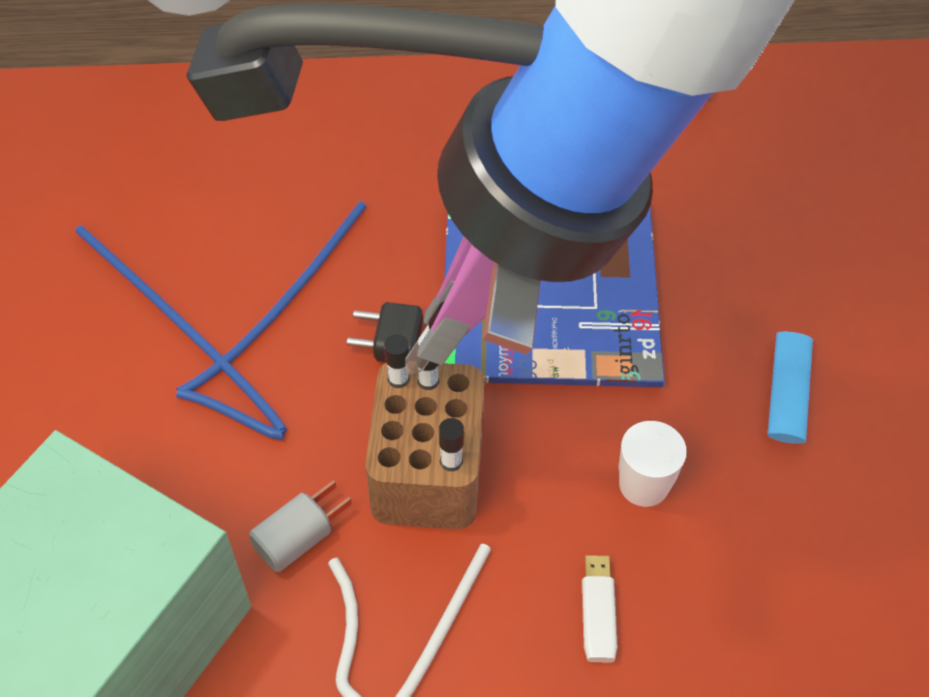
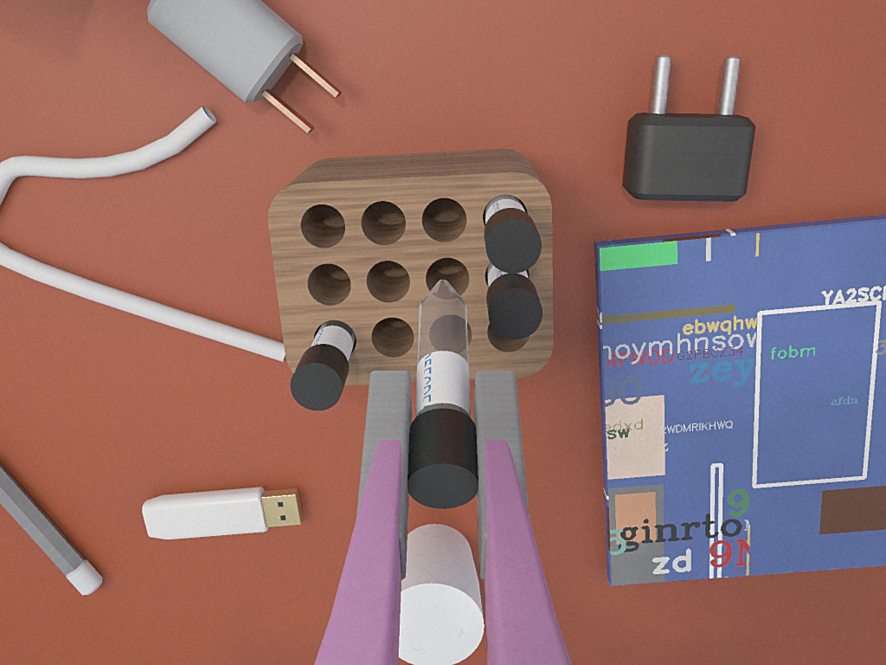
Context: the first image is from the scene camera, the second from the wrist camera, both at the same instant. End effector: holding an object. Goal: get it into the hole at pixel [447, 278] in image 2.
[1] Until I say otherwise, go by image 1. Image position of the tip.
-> [408, 372]

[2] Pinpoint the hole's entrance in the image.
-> [425, 406]

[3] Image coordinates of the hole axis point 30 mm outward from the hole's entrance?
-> [424, 373]

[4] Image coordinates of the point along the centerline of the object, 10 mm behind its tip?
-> [415, 362]

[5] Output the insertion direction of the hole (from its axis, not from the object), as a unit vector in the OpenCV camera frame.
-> [-0.01, 0.57, 0.82]

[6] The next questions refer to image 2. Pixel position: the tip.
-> [442, 284]

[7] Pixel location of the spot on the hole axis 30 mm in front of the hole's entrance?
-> [446, 316]

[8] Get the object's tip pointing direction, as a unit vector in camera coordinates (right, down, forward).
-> [0.00, -0.66, 0.75]

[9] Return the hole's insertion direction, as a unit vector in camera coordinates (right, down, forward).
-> [0.01, -0.34, 0.94]

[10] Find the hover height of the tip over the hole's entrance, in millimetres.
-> 30.6 mm

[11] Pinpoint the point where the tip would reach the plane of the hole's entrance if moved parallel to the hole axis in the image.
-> [444, 249]

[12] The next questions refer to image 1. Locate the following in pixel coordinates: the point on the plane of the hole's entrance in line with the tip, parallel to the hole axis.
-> [410, 405]

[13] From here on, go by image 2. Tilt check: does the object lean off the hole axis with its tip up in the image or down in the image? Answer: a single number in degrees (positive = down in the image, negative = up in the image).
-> -21

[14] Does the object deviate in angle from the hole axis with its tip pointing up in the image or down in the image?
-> Up

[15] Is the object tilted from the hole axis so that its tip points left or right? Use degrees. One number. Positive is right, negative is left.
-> -1

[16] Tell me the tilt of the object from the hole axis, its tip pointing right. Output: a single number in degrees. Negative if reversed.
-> -1

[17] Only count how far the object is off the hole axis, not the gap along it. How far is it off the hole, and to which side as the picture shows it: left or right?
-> 0.7 mm to the left

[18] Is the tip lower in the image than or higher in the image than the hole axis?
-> Higher

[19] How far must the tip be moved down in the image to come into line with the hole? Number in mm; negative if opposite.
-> 7.6
